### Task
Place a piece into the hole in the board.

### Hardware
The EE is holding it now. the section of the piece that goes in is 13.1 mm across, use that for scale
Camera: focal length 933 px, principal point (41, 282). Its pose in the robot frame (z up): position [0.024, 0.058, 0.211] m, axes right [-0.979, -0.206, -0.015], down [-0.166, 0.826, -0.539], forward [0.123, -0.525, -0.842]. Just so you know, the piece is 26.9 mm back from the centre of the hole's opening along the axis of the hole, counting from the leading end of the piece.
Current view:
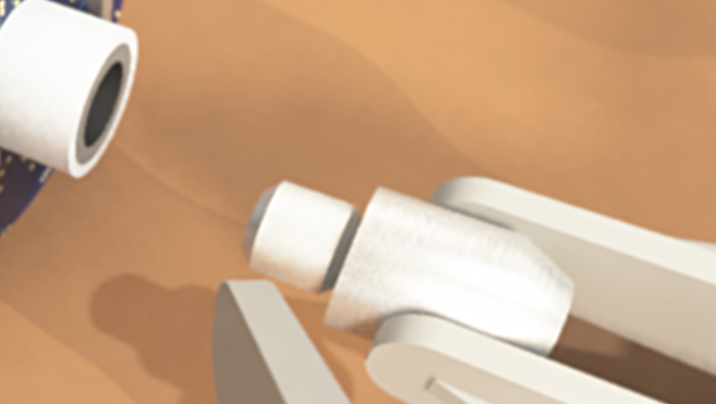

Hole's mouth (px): (103, 104)
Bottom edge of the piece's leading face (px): (242, 251)
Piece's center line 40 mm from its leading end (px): (549, 327)
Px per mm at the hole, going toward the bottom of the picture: 6.9
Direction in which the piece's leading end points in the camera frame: [-0.87, -0.37, 0.32]
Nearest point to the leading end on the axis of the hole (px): (275, 170)
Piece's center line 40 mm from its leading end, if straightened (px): (542, 334)
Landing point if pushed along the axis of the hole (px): (85, 154)

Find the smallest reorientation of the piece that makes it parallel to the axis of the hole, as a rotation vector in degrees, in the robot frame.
[-1, -3, 1]

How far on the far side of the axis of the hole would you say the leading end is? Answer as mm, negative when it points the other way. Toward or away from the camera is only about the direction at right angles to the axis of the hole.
0.5

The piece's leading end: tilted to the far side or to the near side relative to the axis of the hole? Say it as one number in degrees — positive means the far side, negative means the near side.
3.0

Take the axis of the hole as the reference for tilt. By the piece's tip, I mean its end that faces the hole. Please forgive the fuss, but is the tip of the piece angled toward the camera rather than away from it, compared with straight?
No

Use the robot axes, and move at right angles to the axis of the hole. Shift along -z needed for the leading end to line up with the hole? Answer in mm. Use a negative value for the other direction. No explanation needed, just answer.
-5.2

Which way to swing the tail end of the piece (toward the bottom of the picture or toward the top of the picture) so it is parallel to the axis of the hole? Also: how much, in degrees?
Down, 1.7 deg

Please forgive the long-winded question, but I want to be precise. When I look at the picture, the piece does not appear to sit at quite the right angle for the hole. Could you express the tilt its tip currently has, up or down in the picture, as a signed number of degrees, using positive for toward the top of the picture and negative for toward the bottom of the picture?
-1.7°

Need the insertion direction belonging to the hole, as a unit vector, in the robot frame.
[0.96, -0.28, 0.00]
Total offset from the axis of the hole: 7.7 mm
